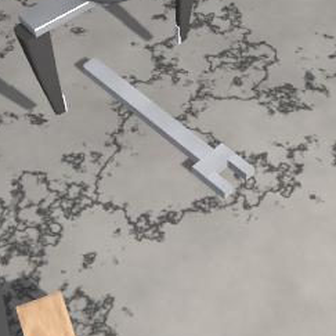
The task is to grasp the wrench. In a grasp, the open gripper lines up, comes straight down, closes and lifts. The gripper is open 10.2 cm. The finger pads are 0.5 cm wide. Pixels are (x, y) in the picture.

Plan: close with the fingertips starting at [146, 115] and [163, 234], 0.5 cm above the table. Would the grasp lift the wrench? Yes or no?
No
